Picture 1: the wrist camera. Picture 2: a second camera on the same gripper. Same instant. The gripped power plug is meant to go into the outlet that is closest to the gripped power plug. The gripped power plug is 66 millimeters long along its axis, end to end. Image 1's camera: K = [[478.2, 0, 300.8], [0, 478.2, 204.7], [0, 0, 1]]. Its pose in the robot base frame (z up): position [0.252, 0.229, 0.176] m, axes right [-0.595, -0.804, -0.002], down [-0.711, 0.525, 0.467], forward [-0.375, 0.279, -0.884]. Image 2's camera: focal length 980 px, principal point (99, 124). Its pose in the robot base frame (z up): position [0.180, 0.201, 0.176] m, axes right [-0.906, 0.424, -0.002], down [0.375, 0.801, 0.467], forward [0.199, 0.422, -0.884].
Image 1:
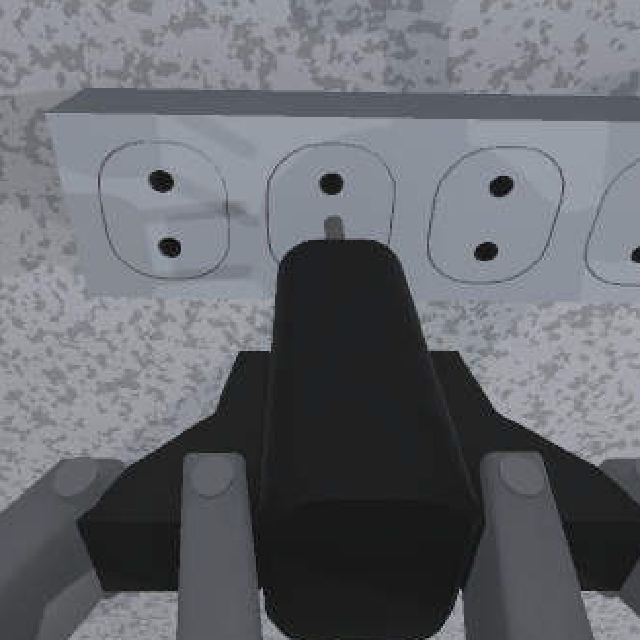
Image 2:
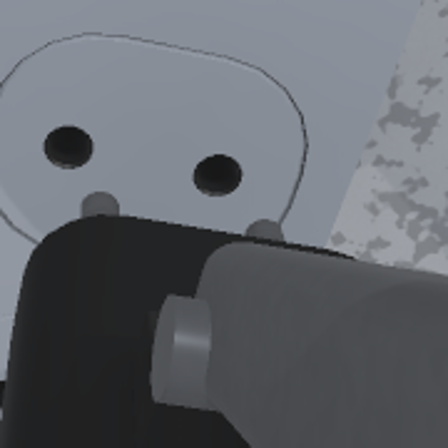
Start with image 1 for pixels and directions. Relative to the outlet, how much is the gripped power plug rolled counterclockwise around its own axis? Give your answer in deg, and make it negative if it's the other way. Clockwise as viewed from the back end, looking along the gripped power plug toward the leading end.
1
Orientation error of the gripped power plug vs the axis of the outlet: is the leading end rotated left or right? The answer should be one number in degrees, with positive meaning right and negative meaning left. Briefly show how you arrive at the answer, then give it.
Leading end at (332, 257)
50 mm back along its center line: (352, 456)
If it were straight, that would be at (352, 456)
The difference has a component of 0.0 px left
At about 7.05 px/mm, that's 0.0 / 7.05 = 0.0 mm
Its back end leans asin(0.0 / 50) = 0° that way
=> 0
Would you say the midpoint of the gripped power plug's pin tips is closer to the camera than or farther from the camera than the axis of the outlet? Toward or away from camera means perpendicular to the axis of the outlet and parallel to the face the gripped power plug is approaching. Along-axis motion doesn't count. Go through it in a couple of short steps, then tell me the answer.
Image 1: leading end at (332, 257), outlet at (329, 218)
Image 2: leading end at (182, 219), outlet at (143, 161)
Let g be the gap along the axis, d the offset away from image 1's camera, and s the offset to the right in image 1
s ≈ -0.3 mm
In image 1 it looks 9.3 mm out along the axis: 0.49 g + 0.87 d = 9.3
In image 2 it looks 3.8 mm across the axis (right is positive): 0.99 d + 0.17 s = 3.8
Solving: g = 12.1 mm, d = 3.9 mm
=> farther
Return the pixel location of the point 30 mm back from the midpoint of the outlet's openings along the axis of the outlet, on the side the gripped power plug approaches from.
(337, 292)
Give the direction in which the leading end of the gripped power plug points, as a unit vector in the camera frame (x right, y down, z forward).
[0.00, -0.47, 0.88]
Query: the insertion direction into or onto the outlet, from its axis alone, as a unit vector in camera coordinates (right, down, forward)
[0.00, -0.47, 0.88]
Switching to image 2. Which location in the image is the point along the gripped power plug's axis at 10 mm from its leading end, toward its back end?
(188, 272)
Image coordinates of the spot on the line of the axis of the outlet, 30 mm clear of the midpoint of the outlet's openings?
(155, 316)
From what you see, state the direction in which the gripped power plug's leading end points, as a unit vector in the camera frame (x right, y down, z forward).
[0.00, -0.47, 0.88]
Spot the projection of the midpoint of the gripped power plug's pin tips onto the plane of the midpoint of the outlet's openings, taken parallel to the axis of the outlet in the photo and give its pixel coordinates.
(175, 166)
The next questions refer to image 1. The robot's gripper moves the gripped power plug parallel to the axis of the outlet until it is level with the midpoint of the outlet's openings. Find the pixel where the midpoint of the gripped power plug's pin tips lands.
(329, 231)
